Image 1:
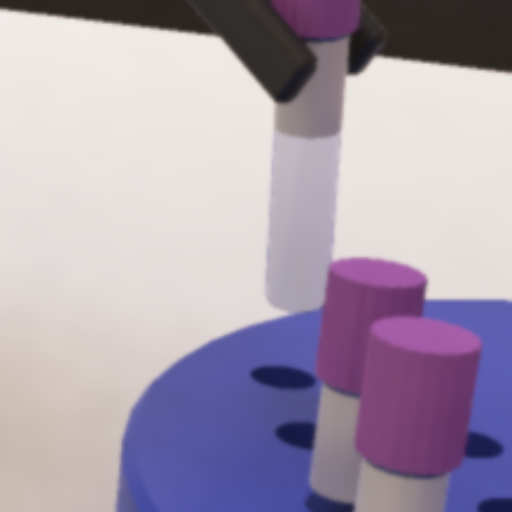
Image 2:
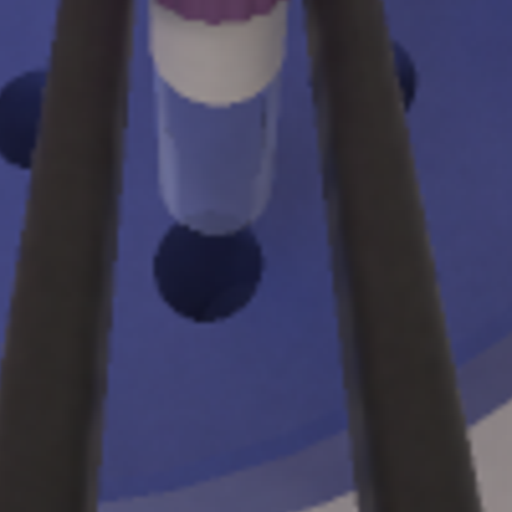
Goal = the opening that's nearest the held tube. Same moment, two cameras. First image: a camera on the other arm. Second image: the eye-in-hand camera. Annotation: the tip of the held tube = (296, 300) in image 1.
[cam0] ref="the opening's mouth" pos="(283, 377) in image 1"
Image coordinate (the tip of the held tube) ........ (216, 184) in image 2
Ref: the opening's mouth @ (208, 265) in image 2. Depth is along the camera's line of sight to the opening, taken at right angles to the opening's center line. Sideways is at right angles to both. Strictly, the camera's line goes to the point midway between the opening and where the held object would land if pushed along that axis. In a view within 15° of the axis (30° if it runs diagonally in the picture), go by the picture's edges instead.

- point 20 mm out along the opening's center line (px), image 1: (298, 255)
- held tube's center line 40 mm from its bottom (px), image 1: (312, 47)
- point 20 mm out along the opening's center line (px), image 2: (168, 199)
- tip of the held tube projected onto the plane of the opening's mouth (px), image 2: (240, 232)
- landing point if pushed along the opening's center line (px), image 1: (285, 387)
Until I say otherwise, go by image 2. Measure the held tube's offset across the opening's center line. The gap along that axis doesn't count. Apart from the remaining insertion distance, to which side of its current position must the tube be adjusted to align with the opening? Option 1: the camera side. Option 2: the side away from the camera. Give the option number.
1
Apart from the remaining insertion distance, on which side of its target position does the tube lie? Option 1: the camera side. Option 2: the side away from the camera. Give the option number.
2
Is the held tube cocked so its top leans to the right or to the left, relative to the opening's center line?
right
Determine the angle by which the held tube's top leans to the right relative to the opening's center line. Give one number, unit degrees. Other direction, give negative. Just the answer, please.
10
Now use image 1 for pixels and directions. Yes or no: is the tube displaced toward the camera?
Yes
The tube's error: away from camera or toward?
Toward the camera.
